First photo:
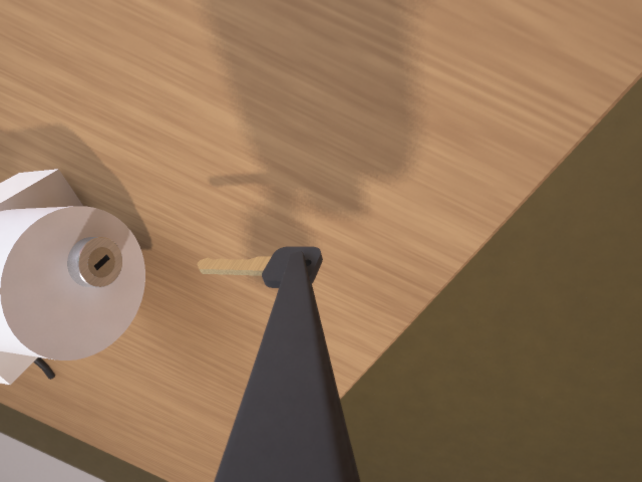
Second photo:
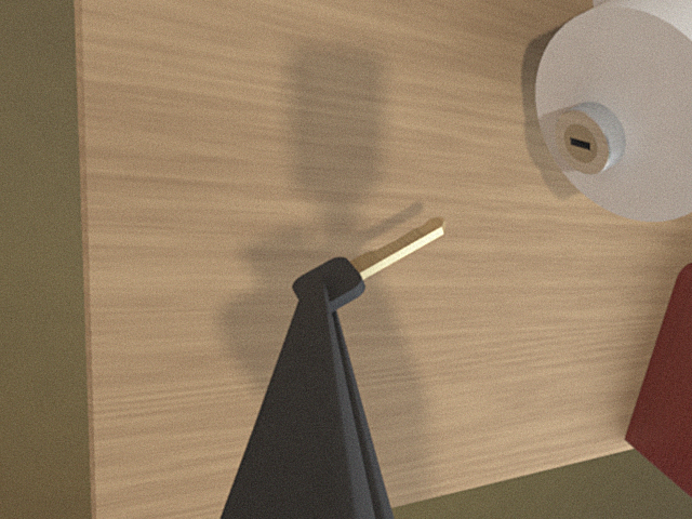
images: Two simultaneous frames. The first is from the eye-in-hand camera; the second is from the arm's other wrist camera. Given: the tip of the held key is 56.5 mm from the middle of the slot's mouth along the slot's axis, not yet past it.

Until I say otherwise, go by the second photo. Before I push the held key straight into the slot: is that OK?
Yes. It's lined up and straight, so guide it straight in.

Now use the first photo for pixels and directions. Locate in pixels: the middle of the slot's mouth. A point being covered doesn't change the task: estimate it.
(102, 262)

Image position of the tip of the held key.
(199, 264)

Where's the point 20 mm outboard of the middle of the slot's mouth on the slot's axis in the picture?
(134, 263)

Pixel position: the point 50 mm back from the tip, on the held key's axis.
(309, 266)

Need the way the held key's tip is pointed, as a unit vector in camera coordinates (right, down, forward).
[-0.94, 0.00, 0.35]

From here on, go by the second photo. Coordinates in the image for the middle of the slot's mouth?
(580, 143)

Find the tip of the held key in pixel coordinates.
(443, 221)

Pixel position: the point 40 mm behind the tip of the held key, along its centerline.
(337, 281)

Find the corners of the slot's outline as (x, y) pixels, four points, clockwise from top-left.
(570, 137), (590, 142), (590, 150), (570, 144)

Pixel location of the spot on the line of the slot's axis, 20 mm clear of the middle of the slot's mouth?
(533, 170)

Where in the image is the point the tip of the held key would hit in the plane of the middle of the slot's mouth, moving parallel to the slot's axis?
(580, 144)

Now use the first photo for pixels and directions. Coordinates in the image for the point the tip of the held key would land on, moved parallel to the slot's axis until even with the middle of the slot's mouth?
(101, 262)
